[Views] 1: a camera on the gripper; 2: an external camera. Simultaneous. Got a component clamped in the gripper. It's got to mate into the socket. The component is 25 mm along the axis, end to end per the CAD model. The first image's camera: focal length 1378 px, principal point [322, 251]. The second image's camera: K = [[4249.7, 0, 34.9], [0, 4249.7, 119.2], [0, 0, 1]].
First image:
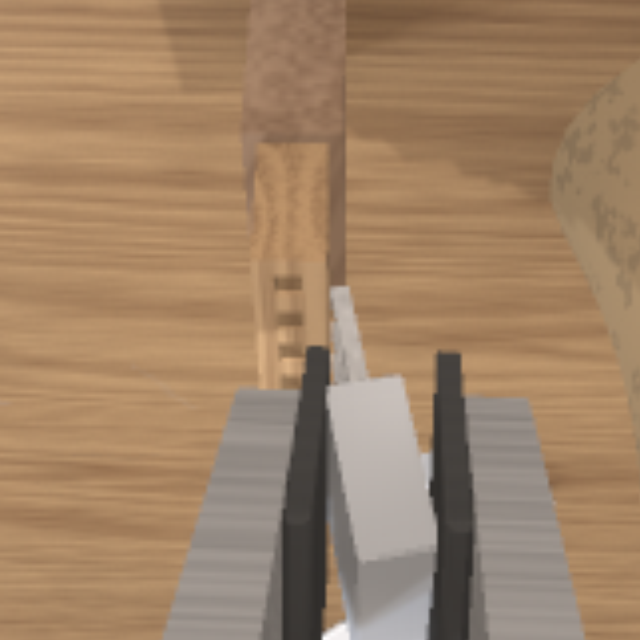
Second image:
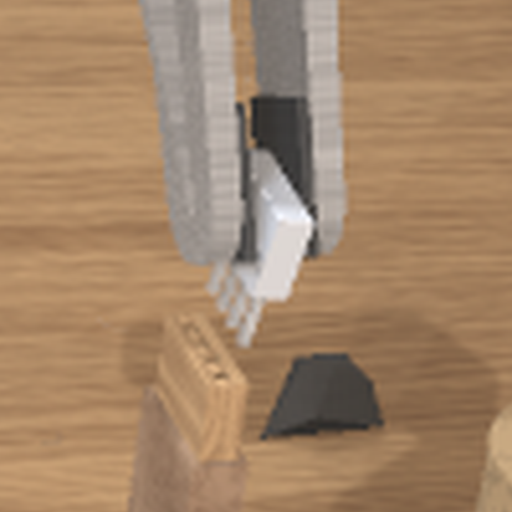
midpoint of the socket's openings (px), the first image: [292, 337]
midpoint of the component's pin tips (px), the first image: [339, 342]
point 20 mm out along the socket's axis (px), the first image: [285, 531]
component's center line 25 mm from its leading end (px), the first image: [394, 608]
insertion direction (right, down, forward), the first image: [0.02, -0.76, 0.65]
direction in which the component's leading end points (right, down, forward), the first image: [-0.16, -0.78, 0.60]
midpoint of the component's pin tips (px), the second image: [226, 317]
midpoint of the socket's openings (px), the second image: [206, 349]
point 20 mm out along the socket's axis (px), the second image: [221, 241]
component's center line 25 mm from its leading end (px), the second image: [274, 186]
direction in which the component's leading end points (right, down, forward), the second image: [-0.28, 0.85, 0.45]
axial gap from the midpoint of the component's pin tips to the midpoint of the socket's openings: 3.4 mm
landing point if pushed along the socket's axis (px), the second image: [224, 335]
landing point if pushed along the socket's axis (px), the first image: [340, 311]

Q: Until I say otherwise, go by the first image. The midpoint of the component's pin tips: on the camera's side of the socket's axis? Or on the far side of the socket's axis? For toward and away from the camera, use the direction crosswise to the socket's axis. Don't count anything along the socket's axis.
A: camera's side

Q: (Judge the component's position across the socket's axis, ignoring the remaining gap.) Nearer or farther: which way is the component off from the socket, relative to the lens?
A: Nearer

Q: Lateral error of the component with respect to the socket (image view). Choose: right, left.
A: Right

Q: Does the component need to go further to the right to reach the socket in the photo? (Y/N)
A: N

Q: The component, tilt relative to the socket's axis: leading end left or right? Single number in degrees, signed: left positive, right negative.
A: +10.2

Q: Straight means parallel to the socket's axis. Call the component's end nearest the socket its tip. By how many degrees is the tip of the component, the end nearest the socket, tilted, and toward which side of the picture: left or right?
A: 10.2° to the left

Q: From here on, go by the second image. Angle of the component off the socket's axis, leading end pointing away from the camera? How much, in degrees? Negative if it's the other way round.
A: -1.3

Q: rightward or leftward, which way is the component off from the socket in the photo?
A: rightward

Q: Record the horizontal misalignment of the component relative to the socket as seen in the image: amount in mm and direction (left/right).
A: 2.5 mm right
